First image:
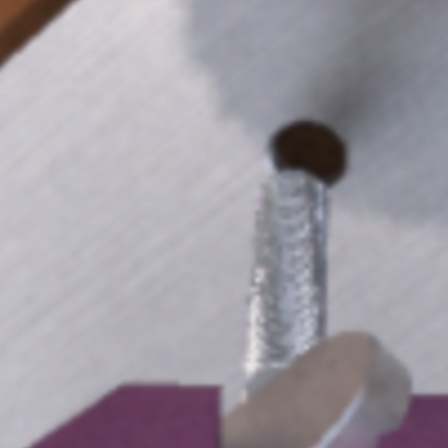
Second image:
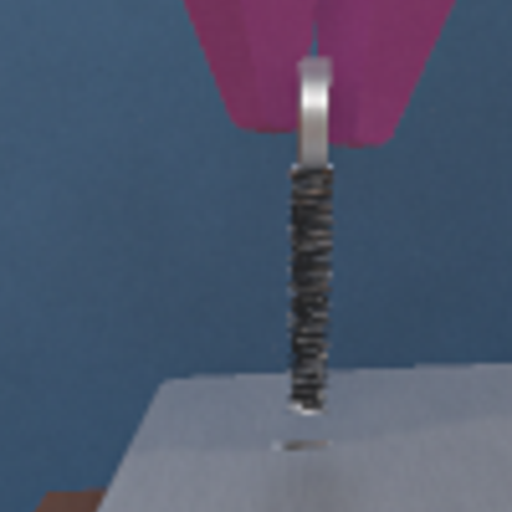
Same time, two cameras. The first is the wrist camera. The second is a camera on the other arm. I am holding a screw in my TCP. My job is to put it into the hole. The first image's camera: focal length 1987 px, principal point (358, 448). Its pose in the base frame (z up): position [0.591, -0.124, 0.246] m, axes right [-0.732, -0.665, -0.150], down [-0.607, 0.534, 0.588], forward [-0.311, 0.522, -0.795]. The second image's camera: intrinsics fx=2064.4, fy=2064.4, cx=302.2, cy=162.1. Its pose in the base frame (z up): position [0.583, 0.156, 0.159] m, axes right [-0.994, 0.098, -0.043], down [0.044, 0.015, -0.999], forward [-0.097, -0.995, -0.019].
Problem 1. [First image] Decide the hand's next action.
Swing the screw's rear end 7° left and 6° away from the camera, pivoting on its tip. Move the screw 1.4 mm towards the camera. Then slide it straight in.
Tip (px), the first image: (293, 200)
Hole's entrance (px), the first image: (308, 159)
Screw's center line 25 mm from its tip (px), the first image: (283, 391)
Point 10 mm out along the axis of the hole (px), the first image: (282, 231)
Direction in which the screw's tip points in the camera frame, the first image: [-0.01, -0.55, 0.84]
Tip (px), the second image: (307, 412)
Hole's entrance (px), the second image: (302, 444)
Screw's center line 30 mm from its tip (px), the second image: (313, 130)
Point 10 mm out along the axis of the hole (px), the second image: (298, 350)
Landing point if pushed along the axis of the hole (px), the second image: (308, 446)
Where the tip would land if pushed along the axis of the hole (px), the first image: (301, 175)
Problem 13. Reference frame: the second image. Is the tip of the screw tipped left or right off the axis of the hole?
Left
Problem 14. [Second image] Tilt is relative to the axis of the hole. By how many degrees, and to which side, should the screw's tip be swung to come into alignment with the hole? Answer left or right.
4 degrees, right
